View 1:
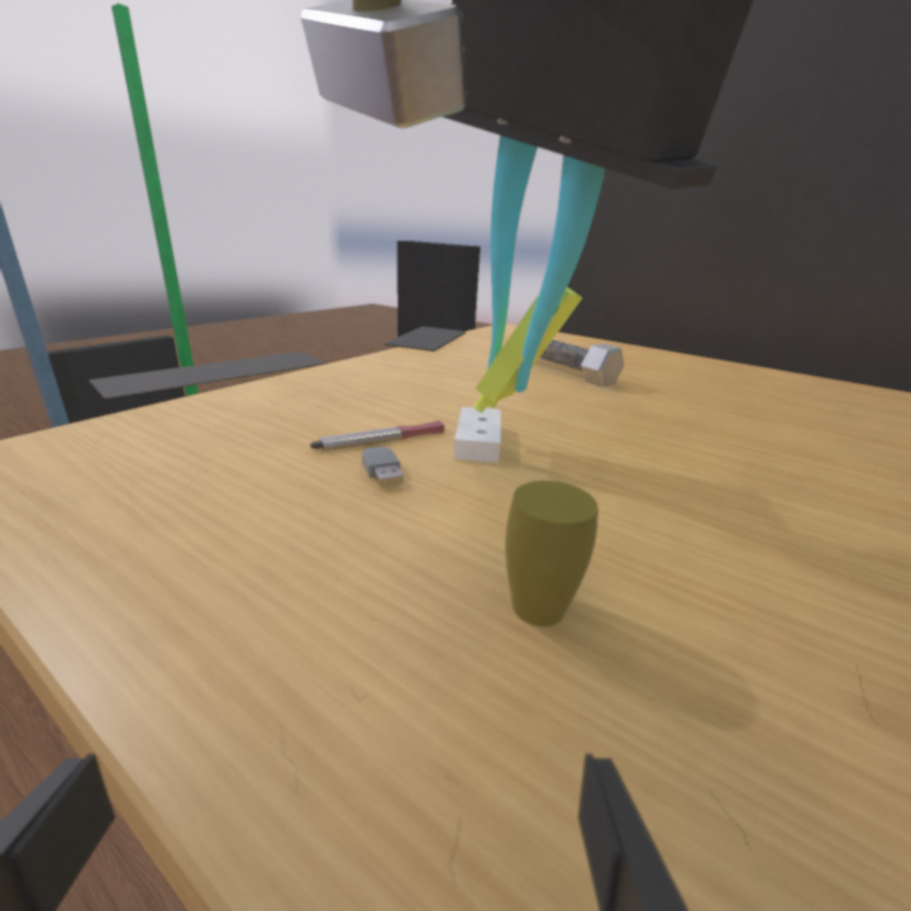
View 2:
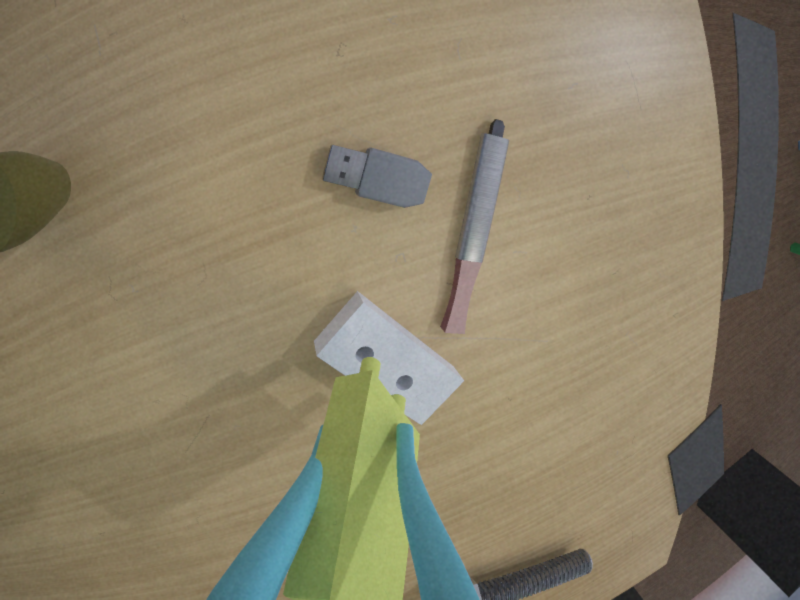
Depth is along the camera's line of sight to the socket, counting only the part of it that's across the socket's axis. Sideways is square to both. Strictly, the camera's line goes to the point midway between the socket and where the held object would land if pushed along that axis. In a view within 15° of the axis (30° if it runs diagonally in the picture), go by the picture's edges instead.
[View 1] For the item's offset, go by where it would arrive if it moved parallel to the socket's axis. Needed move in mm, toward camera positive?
-4 mm
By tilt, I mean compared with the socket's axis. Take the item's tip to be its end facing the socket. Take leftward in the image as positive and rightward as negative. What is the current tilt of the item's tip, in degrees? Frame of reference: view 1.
29°
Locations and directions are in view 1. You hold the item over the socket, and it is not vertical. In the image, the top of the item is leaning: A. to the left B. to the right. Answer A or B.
B
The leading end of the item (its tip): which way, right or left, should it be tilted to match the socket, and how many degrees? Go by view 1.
Right, 29°
